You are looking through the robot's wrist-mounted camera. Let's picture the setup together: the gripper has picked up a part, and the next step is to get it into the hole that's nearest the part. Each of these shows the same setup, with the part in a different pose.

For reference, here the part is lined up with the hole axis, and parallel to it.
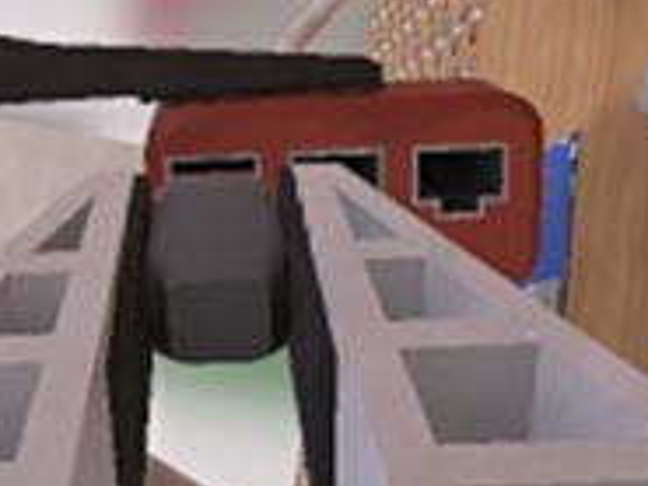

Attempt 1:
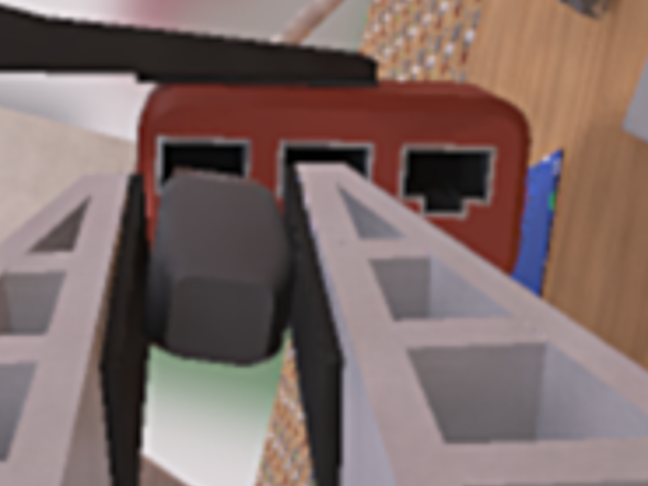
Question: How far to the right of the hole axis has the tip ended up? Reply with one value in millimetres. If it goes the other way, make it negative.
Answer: +1.4

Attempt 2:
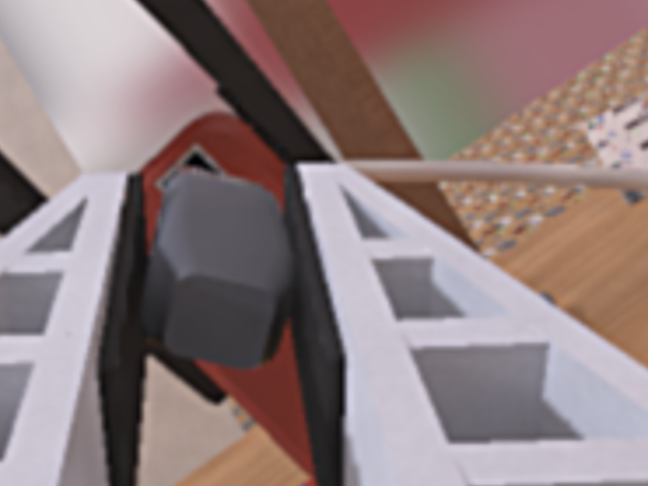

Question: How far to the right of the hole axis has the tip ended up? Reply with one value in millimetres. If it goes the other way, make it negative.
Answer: +1.4

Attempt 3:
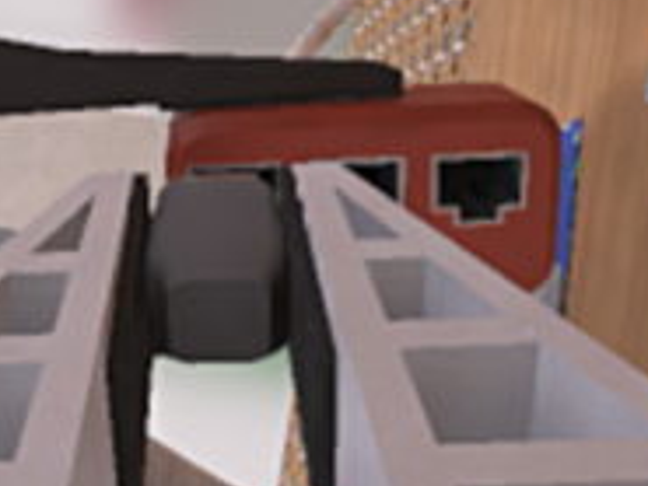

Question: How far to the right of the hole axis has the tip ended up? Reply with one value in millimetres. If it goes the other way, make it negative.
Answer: -2.9

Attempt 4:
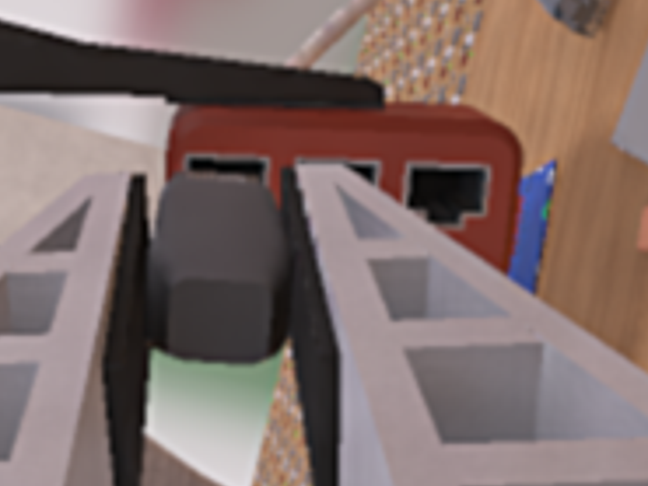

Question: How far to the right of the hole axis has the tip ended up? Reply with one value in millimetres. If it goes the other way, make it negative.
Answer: -2.2
